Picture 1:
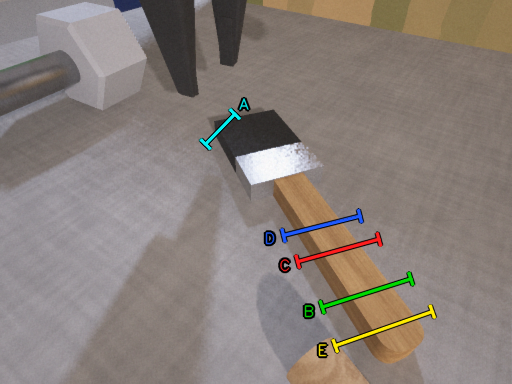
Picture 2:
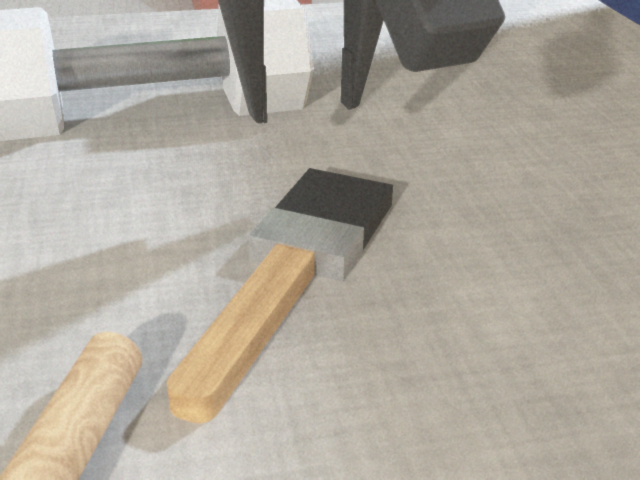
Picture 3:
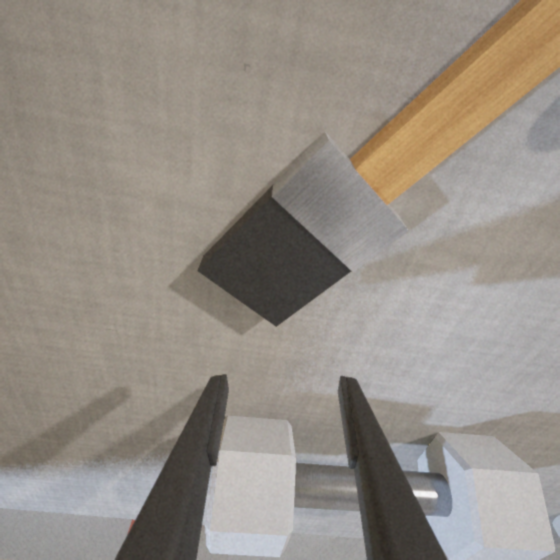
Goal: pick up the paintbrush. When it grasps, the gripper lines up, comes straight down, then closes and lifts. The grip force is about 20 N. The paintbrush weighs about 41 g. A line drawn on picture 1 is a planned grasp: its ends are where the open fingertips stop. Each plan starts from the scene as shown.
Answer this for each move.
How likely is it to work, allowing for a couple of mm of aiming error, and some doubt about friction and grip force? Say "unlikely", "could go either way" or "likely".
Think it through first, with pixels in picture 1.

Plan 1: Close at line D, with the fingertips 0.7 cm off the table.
Open fingertips: (283, 235) and (359, 216)
Way in: clear.
The fingers overlap it by 0.5 cm from their tips.
Width at the pads: 1.8 cm
Once gripped, the pads press on it about 5° from head-on.
Weight: about 41 g
Center of mass: (286, 181), 3.7 cm horizontally from the middle of where it's gripped
The pads can hold that.
Answer: likely

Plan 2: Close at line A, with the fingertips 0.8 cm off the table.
Open fingertips: (205, 144) and (234, 114)
Way in: clear.
The fingers overlap it by 0.4 cm from their tips.
They meet a corner or a slope.
That's too steep for friction to hold.
Answer: unlikely
